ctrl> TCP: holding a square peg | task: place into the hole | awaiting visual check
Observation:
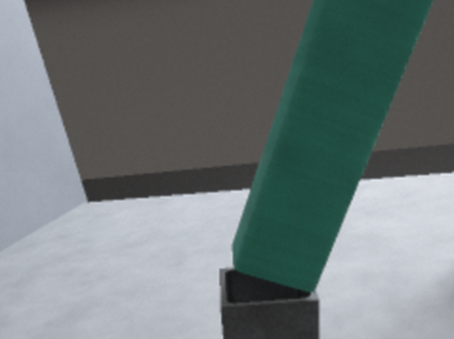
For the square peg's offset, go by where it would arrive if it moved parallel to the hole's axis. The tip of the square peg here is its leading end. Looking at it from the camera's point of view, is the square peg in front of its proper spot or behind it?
front

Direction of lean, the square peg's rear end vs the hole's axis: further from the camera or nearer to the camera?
further

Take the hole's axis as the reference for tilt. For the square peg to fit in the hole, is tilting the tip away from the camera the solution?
Yes

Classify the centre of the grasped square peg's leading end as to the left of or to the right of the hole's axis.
right

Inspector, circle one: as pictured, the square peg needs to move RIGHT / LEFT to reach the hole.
Left

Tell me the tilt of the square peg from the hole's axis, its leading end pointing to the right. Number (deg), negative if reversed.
-21

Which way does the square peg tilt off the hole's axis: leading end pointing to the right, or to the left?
left

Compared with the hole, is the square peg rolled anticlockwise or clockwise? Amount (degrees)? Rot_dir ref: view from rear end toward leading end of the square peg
clockwise, 1°

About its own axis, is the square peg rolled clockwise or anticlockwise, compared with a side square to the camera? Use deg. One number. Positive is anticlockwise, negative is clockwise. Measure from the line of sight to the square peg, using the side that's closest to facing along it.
12

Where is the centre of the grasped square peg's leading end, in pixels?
(271,266)

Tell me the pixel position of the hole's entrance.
(265,282)

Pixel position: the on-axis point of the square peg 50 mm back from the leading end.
(356,35)

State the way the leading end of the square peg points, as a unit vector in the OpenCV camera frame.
[-0.32, 0.88, 0.35]

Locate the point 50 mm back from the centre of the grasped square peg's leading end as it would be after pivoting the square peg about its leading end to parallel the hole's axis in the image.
(261,18)

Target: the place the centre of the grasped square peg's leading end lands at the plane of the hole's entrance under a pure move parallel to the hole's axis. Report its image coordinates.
(272,286)

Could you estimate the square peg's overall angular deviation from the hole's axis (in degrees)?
22°
